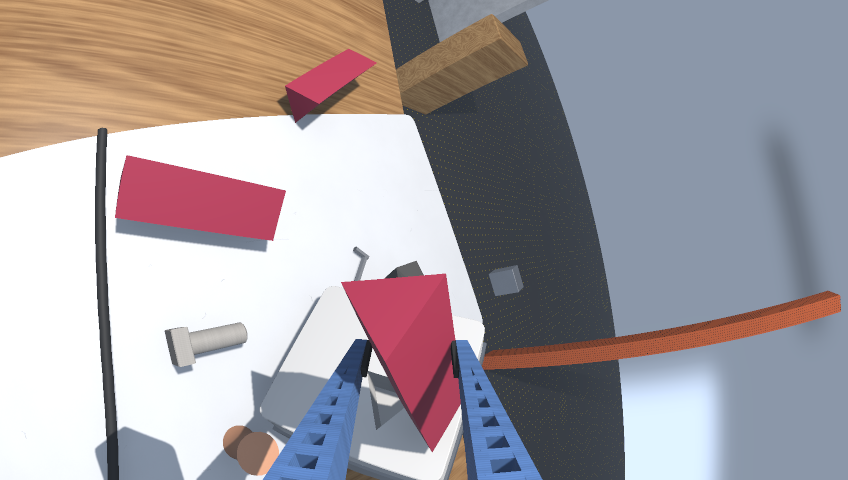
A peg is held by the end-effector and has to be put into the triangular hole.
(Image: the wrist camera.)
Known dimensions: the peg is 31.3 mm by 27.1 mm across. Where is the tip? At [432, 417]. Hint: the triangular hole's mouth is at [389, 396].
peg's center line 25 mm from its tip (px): [425, 399]
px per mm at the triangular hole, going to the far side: 1.8
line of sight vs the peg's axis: 20°
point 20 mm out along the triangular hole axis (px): [383, 382]
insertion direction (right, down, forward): [0.06, 0.69, 0.72]
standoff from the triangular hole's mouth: 4 mm
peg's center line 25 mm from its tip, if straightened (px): [429, 402]
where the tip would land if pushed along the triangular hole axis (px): [432, 420]
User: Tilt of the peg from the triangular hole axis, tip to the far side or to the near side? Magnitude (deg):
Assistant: 4° to the near side
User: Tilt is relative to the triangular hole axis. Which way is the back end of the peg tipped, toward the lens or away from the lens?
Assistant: Away from the lens
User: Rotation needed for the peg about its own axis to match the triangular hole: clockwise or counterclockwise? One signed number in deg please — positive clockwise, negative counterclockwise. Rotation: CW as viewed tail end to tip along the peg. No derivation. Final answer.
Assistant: +18
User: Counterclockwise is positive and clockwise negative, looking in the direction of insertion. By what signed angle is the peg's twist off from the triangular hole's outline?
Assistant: +18°
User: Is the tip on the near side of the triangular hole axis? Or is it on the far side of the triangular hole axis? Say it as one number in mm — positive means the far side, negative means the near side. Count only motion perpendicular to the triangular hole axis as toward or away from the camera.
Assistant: -19
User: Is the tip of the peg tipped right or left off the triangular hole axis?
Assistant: right
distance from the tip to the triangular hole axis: 26 mm
